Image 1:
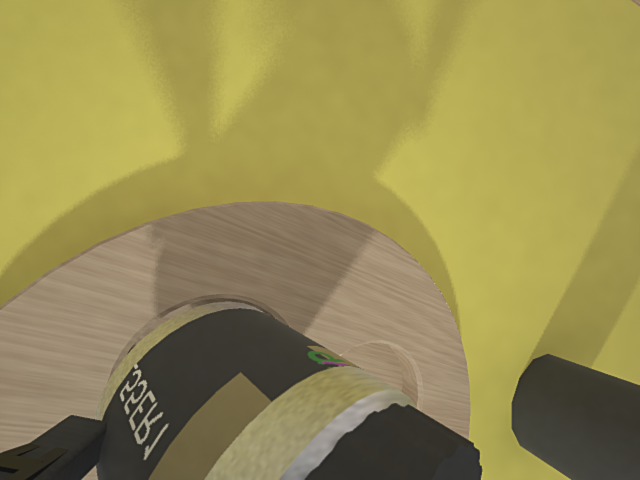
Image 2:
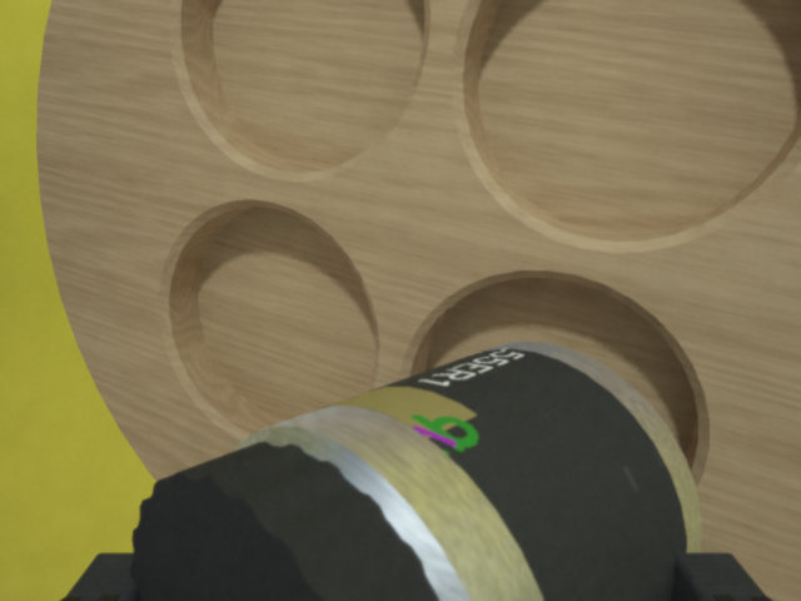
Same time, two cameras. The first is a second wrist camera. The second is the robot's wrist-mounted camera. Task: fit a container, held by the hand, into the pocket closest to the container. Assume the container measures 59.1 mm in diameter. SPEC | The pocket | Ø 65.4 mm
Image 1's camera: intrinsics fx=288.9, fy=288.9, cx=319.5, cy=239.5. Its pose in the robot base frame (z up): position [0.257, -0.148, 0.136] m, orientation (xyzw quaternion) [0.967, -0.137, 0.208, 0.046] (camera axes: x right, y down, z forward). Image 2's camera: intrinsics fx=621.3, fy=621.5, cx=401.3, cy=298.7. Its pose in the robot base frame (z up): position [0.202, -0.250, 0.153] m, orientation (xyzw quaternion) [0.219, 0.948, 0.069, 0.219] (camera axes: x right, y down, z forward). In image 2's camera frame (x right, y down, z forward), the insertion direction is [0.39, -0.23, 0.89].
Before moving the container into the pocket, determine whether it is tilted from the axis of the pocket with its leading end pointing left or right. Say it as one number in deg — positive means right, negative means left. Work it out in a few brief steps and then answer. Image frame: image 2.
Leading end at (550, 482)
30 mm back along its center line: (460, 546)
If it were straight, that would be at (518, 574)
The difference has a component of 65.0 px left
At about 6.38 px/mm, that's 65.0 / 6.38 = 10.2 mm
Its back end leans asin(10.2 / 30) = 20° that way, so its leading end points right
Final answer: +20
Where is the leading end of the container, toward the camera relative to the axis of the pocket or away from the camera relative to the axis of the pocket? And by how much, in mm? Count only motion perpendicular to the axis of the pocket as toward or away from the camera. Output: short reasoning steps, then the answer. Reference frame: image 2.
Image 2: leading end at (550, 482), pocket at (538, 421)
Image 1: leading end at (206, 388), pocket at (215, 385)
Let g be the gap along the axis, d the offset away from image 2's camera, and s the offset to the right in image 2
s ≈ 7.0 mm
In image 2 it looks 10.0 mm out along the axis: 0.44 g + 0.9 d - 0.05 s = 10.0
In image 1 it looks 0.1 mm out along the axis: 0.46 g - 0.7 d - 0.54 s = 0.1
Solving: g = 14.9 mm, d = 4.2 mm
Final answer: 4.2 mm away
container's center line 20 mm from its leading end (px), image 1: (235, 425)
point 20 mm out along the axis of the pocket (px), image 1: (221, 416)
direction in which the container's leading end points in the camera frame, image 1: [-0.69, -0.14, 0.71]
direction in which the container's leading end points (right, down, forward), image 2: [0.68, -0.15, 0.72]
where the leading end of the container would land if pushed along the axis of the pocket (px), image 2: (562, 450)
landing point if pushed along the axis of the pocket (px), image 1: (203, 368)
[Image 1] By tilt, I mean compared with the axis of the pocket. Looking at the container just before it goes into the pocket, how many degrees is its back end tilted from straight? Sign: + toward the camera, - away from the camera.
-9°
